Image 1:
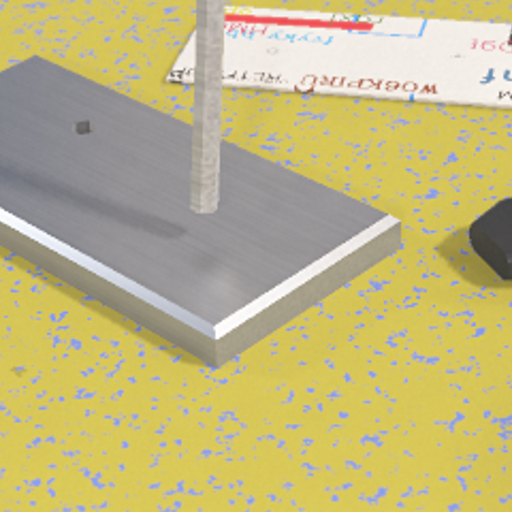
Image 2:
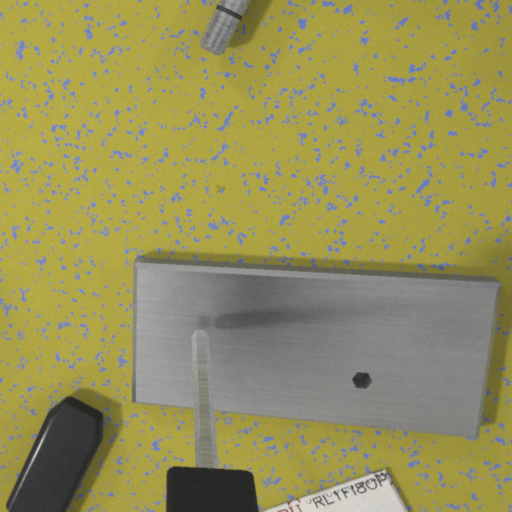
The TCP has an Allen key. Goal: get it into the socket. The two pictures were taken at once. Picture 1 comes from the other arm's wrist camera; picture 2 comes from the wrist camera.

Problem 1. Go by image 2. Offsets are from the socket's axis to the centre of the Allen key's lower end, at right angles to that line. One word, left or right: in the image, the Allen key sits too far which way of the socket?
left
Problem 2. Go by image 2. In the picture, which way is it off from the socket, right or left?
left
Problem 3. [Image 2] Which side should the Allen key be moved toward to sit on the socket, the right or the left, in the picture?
right
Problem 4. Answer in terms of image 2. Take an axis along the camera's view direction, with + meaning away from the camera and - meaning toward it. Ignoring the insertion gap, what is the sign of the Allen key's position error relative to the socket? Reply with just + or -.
-
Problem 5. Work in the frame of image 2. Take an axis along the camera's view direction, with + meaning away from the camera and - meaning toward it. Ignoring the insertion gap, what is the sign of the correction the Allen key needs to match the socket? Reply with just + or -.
+
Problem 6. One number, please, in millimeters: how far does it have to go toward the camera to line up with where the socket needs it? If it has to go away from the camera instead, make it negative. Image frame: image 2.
-17 mm
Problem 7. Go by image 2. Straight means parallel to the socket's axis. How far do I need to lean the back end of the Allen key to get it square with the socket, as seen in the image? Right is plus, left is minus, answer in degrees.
-3.5°
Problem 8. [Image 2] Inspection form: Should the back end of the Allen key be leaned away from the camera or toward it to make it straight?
The back end should be leaned 13.8° toward the camera.
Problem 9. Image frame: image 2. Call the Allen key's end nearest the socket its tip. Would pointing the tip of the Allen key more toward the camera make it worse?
Yes
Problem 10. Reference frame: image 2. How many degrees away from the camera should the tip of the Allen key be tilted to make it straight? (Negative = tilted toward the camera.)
13.8°
